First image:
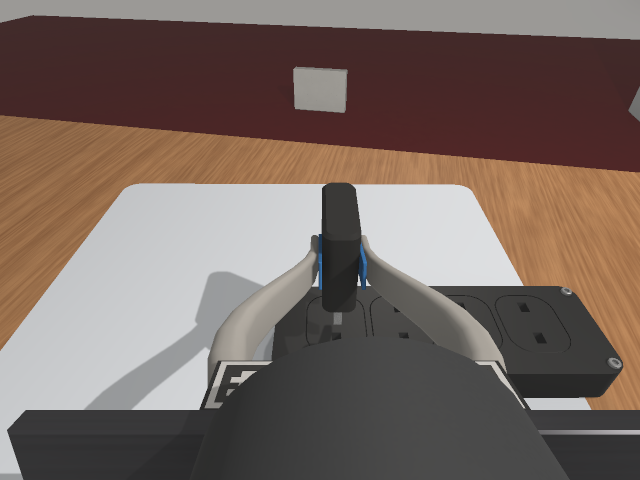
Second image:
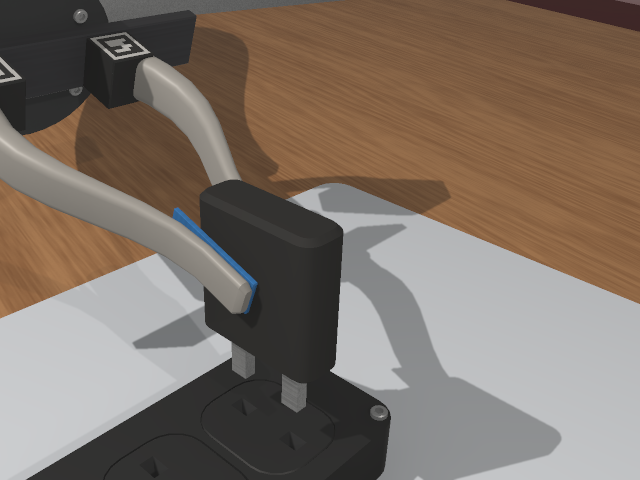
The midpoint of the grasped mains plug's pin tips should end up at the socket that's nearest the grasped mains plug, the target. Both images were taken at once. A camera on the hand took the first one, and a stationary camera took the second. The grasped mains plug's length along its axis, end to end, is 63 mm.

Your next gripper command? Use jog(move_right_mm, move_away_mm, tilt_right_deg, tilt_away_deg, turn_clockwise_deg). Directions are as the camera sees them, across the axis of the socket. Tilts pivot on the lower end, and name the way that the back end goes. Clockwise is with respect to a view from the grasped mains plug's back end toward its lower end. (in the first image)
jog(-0.1, 0.0, 0, 0, 0)
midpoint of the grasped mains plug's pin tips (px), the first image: (336, 304)
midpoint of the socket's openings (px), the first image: (335, 322)
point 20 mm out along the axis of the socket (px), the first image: (336, 297)
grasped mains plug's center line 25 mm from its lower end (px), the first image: (338, 269)
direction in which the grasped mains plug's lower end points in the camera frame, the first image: [0.00, 0.79, 0.62]
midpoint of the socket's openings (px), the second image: (267, 423)
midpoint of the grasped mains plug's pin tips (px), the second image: (267, 388)
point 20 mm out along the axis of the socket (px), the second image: (268, 374)
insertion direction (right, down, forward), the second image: [-0.04, 0.87, 0.48]
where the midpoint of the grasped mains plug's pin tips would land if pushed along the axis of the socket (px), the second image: (267, 423)
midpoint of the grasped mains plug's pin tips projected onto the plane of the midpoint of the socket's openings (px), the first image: (336, 322)
